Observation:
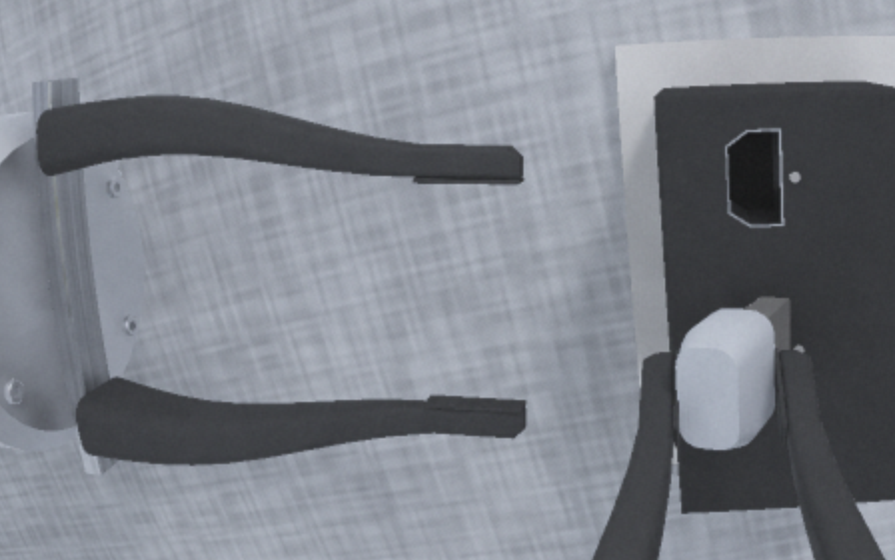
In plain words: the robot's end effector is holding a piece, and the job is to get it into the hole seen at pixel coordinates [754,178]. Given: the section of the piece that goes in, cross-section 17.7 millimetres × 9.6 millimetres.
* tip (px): (766, 340)
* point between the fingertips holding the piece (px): (726, 358)
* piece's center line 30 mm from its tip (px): (715, 392)
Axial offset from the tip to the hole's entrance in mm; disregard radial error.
Hard to tell from nearly end-on: about 0 to 11 mm. A side view would help.
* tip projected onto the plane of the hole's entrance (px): (766, 336)
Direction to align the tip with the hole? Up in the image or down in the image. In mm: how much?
up, 32 mm
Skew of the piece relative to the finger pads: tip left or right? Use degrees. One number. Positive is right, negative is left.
21
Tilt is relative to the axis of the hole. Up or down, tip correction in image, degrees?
Up 2°
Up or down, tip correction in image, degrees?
Up 2°
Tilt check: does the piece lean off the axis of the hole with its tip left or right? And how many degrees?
right, 21 deg
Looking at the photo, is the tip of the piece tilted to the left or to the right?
To the right.
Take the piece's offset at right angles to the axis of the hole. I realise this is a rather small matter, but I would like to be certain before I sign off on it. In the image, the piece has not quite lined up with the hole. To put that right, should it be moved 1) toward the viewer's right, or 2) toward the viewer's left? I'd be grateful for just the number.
2
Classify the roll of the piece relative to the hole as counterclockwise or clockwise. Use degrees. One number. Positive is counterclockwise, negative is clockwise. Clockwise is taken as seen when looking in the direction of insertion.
0
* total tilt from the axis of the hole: 21 deg
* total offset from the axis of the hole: 32 mm
